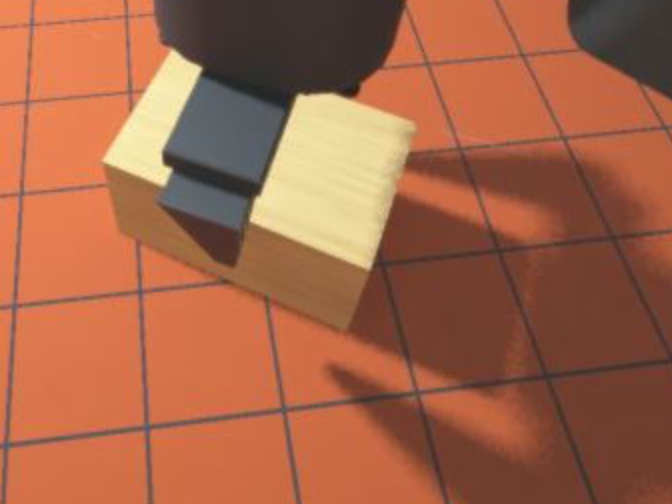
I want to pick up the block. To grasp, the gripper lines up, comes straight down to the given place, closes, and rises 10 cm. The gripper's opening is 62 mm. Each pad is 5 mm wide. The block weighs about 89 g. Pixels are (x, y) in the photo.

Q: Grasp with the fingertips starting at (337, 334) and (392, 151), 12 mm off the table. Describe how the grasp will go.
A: It's held firmly, and lifts cleanly.
